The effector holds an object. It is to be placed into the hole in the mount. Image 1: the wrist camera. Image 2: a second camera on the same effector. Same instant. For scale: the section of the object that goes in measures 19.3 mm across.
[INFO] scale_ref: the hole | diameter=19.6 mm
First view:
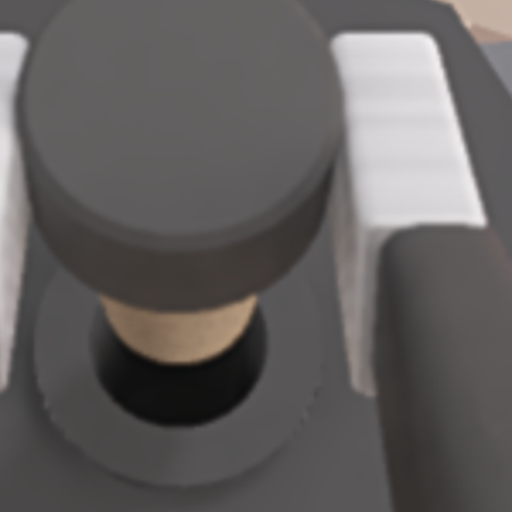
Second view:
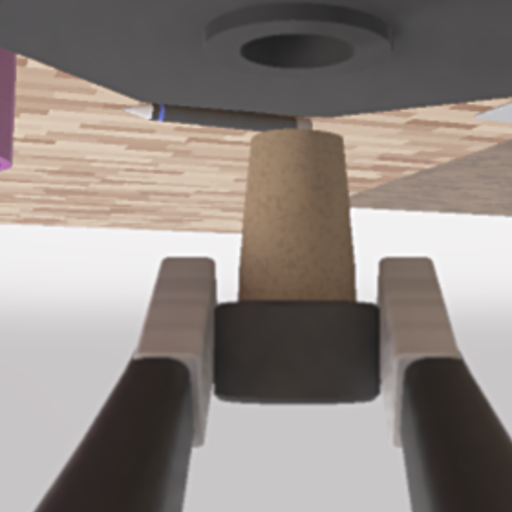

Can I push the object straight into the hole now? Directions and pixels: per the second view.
Yes. It's lined up and straight, so guide it straight in.
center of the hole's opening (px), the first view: (178, 340)
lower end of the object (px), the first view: (178, 289)
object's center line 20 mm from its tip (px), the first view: (178, 207)
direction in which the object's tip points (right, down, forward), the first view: [0.00, 0.52, 0.85]
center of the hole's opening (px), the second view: (297, 52)
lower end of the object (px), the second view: (297, 139)
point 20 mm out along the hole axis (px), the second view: (297, 169)
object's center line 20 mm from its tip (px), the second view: (297, 258)
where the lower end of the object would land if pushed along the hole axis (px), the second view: (297, 52)
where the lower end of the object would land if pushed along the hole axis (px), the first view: (178, 340)
